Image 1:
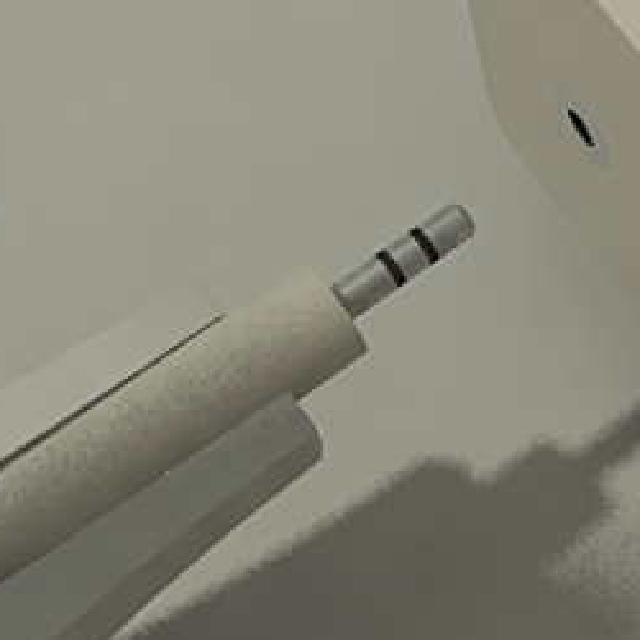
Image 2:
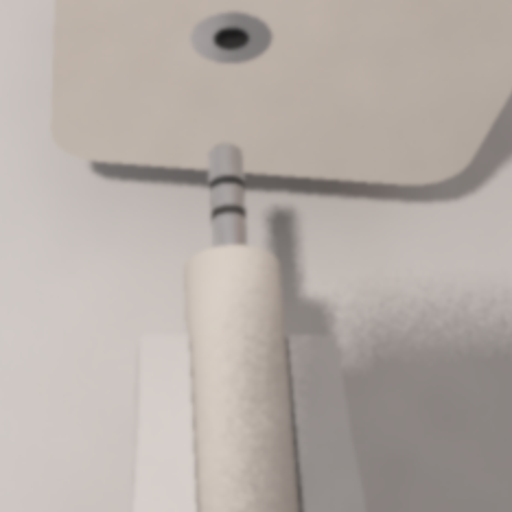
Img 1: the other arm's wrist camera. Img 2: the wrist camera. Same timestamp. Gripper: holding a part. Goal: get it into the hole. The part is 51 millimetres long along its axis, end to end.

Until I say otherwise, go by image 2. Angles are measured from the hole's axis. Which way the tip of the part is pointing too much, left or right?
It points too much to the left.
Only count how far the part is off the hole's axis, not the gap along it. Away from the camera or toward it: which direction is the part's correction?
Toward the camera.
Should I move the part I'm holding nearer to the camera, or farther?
I should move it nearer.
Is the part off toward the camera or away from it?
away
